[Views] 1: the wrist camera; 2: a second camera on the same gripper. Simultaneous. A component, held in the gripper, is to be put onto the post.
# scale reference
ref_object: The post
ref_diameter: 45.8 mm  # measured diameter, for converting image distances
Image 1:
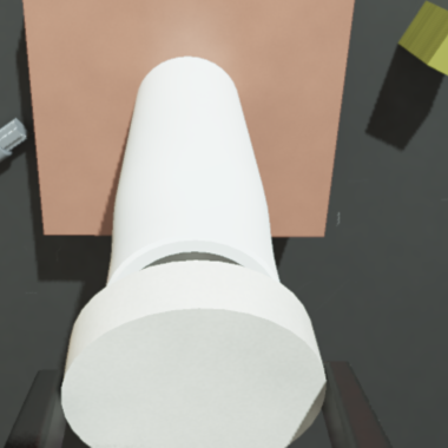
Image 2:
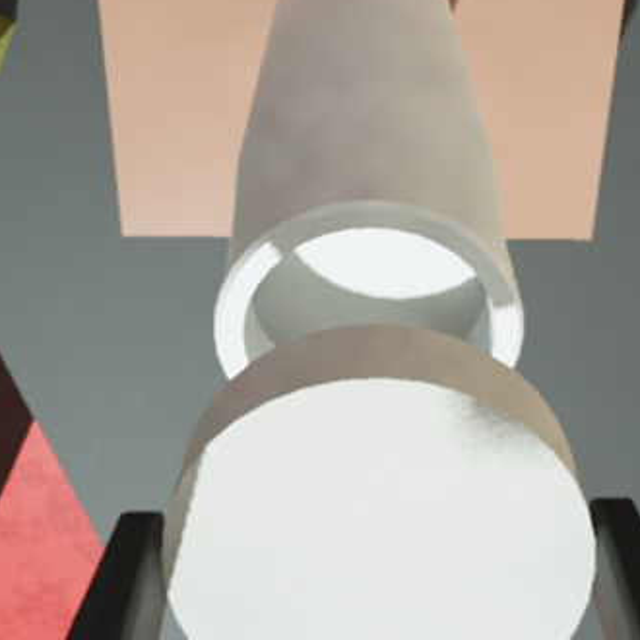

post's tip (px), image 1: (193, 312)
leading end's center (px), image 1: (192, 348)
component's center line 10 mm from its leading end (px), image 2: (377, 557)
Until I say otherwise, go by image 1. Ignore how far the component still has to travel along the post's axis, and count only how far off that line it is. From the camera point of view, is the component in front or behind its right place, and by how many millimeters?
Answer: In front, 9.0 mm
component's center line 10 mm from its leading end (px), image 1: (194, 393)
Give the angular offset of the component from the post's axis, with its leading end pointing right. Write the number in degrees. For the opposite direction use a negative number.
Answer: -1
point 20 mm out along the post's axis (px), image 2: (371, 442)
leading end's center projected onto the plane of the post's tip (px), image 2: (374, 384)
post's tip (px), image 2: (369, 336)
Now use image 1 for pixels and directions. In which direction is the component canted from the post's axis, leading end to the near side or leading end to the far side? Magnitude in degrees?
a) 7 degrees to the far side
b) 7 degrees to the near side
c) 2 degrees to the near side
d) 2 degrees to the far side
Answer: b
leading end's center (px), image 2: (377, 495)
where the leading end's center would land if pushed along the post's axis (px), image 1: (190, 283)
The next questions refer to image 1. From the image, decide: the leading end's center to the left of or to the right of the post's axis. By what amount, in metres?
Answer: left, 0.0006 m
